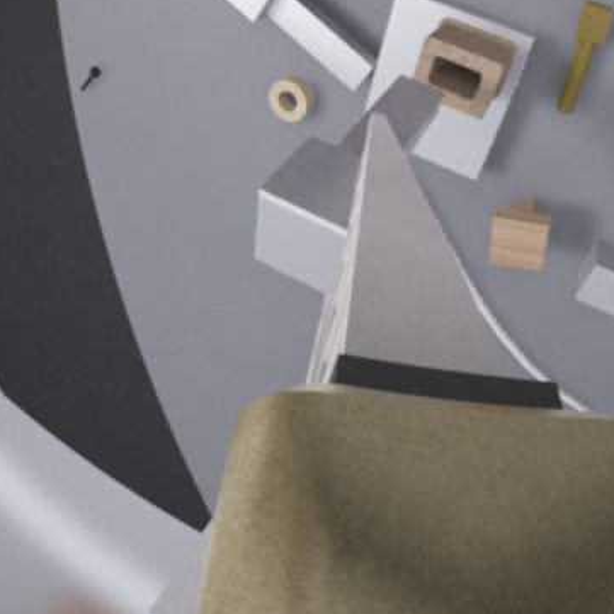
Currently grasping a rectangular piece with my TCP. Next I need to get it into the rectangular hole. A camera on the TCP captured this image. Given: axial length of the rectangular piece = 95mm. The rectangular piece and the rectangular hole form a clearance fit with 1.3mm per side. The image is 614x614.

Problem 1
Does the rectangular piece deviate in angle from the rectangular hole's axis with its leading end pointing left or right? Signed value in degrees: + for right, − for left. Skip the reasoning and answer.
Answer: 2

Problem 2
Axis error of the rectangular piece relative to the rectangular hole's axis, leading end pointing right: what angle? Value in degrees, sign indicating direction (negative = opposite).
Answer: 2

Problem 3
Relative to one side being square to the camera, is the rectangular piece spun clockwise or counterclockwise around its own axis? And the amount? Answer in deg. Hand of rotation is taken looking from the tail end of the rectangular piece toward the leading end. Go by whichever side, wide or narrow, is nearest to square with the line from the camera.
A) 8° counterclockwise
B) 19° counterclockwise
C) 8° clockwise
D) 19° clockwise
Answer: B

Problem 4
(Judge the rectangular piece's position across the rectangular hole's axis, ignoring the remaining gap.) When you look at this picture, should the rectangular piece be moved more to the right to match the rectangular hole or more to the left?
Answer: right

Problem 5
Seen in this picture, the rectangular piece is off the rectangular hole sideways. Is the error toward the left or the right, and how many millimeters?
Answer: Toward the left, 8.9 mm

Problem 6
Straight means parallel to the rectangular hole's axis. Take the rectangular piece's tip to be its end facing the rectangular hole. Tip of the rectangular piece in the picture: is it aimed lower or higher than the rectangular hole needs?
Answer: higher

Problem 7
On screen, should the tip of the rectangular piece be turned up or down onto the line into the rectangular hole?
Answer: down

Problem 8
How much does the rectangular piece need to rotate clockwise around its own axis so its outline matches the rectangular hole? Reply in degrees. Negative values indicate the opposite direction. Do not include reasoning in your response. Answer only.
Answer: 0

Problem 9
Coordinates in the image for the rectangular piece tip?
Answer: (418, 94)

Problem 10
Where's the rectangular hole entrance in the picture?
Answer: (454, 78)

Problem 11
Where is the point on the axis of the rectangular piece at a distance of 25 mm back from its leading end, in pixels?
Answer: (396, 123)

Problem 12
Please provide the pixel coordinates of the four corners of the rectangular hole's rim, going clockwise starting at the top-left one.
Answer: (435, 55), (483, 74), (473, 101), (426, 82)

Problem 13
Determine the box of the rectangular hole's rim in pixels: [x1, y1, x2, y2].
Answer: [426, 55, 483, 101]

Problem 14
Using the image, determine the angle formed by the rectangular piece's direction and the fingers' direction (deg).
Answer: 22

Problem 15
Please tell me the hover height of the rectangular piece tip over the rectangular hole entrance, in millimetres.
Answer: 23.2

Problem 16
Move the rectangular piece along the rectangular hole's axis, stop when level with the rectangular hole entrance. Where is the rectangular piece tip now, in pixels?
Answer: (434, 77)

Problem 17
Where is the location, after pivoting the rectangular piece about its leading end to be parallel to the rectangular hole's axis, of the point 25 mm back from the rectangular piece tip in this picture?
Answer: (398, 116)
